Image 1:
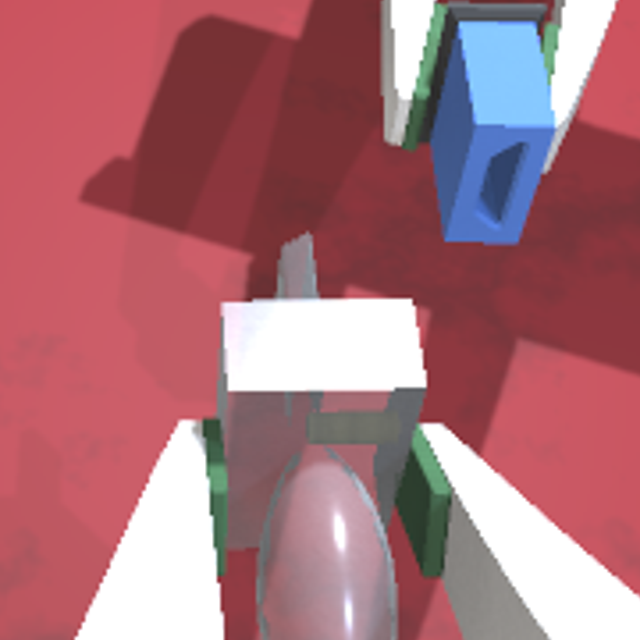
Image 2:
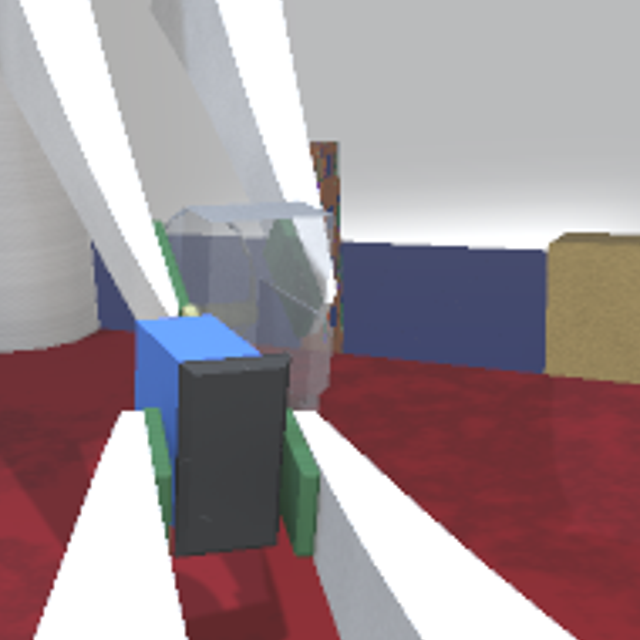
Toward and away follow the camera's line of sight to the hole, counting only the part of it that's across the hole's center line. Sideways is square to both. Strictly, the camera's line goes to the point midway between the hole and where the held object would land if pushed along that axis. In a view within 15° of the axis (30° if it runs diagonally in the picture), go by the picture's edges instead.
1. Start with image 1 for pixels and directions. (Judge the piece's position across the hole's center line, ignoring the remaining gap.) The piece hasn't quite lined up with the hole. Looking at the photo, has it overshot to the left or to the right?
It has overshot to the left.

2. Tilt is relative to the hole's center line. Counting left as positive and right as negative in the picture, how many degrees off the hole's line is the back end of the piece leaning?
-1.9°

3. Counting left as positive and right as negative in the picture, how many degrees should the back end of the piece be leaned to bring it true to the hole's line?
1.9°
